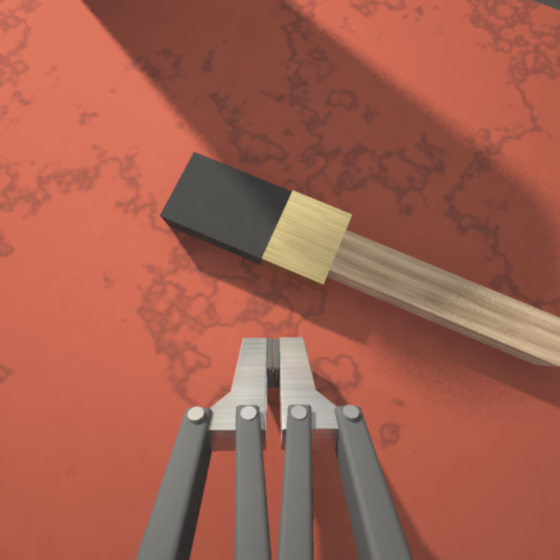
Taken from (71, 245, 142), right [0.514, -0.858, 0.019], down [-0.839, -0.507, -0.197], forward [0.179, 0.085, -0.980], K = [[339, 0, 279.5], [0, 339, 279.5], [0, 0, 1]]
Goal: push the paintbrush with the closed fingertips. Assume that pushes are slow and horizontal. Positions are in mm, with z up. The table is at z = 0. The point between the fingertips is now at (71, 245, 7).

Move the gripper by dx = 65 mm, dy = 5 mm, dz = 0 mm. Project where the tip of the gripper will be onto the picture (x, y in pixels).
(342, 208)

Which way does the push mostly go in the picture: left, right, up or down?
up

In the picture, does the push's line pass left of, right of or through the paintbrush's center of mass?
Left of it

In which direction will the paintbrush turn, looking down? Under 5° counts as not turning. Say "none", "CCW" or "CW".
CW
